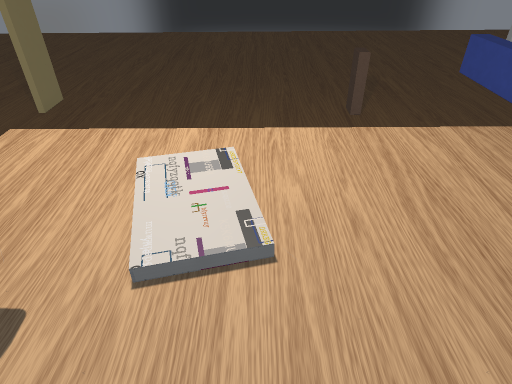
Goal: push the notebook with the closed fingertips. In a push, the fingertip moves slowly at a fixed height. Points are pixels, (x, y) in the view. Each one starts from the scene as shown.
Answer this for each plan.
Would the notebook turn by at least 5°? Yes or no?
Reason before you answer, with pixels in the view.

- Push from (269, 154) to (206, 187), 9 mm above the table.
Center of mass: (194, 199)
Looking along the push, its line passes 4 mm right of the center of mass.
The fingertip meets that side 32° from head-on, so it slides along it, and the force ends up right of the center of mass.
That turns it counterclockwise.
Answer: Yes

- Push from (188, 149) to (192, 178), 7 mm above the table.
Center of mass: (194, 199)
The line of the push goes through the center of mass.
That leaves almost no lever to turn it.
Answer: No
